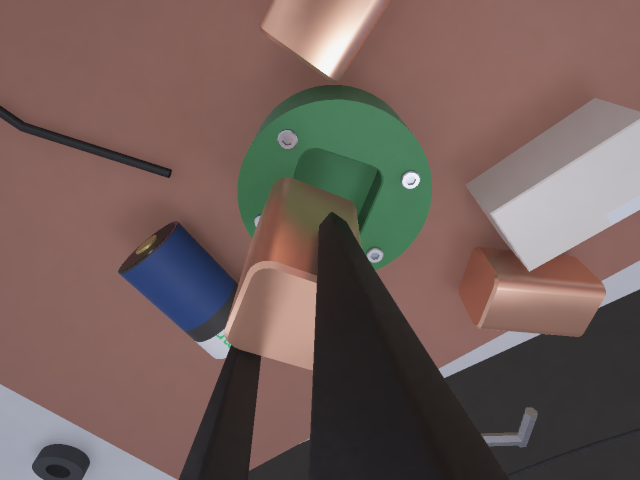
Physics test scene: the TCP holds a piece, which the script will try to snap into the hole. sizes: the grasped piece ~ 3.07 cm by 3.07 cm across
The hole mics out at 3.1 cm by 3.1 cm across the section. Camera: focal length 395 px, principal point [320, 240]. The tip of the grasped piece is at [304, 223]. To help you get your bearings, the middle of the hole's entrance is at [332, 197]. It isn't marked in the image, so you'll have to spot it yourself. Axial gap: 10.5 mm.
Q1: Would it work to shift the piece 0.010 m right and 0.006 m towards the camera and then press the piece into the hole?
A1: Not yet. Swing the piece's back end 2° towards the camera, pivoting on its tip. Roll it 4° counterclockwise, as seen from its back end. Then make that move, and guide it straight in.
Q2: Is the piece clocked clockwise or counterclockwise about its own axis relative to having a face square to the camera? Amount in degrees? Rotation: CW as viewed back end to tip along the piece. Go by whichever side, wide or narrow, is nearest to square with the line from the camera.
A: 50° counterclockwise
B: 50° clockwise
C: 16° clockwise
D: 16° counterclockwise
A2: C
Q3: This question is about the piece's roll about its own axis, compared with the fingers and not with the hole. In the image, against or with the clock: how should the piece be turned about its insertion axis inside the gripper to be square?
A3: with the clock
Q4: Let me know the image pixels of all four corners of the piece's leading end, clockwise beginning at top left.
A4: [279, 175], [357, 205], [325, 266], [254, 241]
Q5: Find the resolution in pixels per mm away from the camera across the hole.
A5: 2.5
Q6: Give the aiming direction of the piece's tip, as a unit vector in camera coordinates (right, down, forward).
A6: [0.01, -0.53, 0.85]
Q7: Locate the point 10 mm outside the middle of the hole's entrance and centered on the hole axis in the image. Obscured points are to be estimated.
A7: [332, 208]
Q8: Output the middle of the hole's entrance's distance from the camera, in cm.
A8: 14.8 cm
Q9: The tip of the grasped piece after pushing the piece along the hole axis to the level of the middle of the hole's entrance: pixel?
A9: [304, 211]
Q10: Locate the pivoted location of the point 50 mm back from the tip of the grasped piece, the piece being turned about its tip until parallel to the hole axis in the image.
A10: [297, 317]
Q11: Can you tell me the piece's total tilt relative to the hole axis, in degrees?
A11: 2°
